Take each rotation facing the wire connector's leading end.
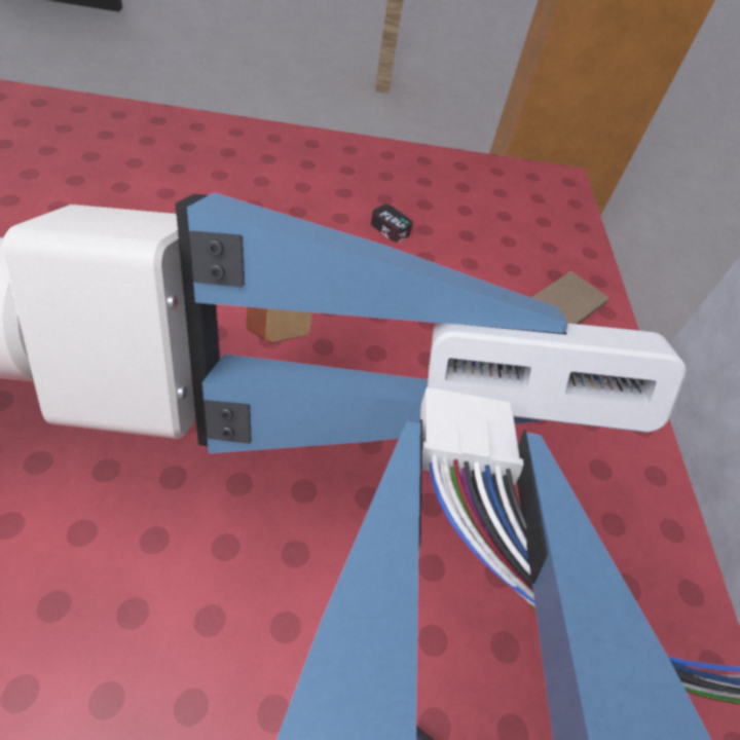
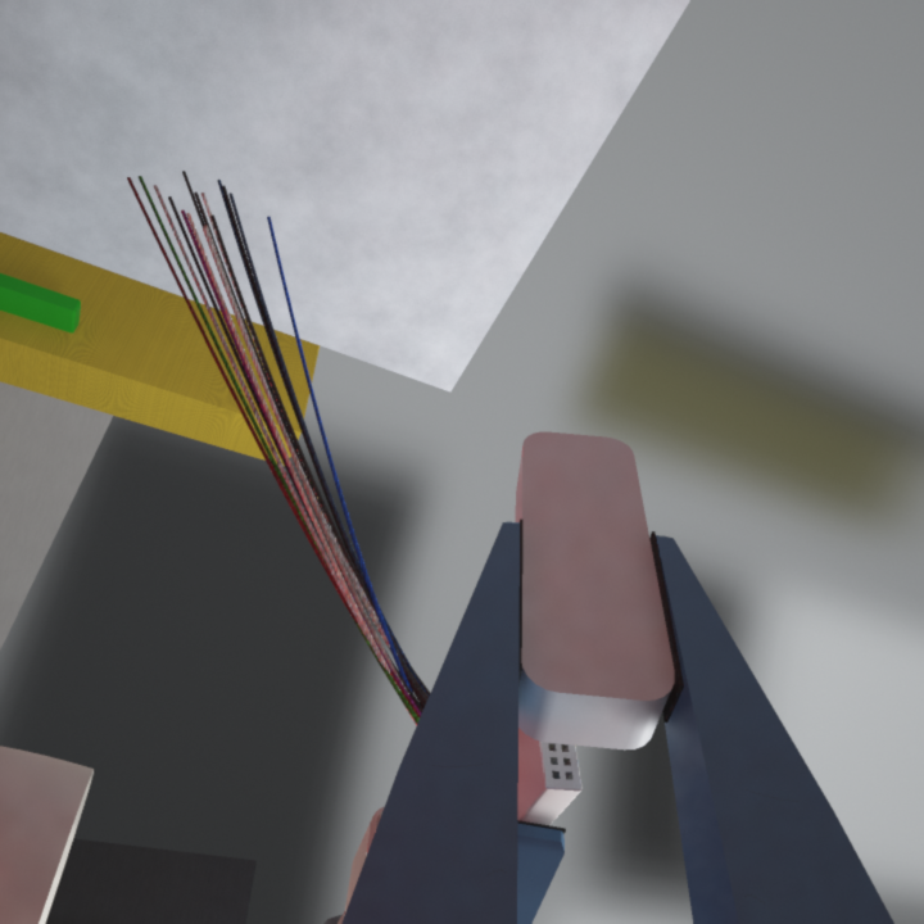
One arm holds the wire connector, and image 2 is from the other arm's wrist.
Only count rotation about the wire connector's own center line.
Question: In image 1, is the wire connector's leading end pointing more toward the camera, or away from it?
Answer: Away
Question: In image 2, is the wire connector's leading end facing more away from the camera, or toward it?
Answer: Toward
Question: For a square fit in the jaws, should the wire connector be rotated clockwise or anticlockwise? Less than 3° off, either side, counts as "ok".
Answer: Clockwise
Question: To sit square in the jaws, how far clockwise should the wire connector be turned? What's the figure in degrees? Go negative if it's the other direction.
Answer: +6
